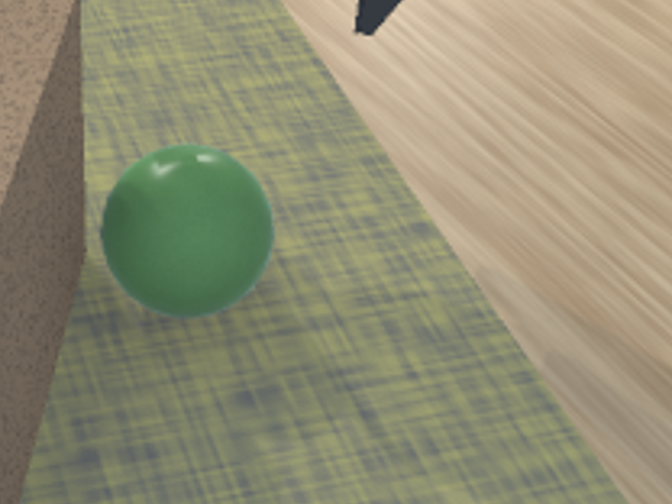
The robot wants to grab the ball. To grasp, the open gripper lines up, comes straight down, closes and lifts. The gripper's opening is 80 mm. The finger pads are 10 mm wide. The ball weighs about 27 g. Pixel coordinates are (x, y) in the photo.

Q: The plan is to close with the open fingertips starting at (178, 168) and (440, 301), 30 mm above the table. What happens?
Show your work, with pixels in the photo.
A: Way in: a finger hits the ball at (167, 147).
Answer: A finger hits the ball on the way in.
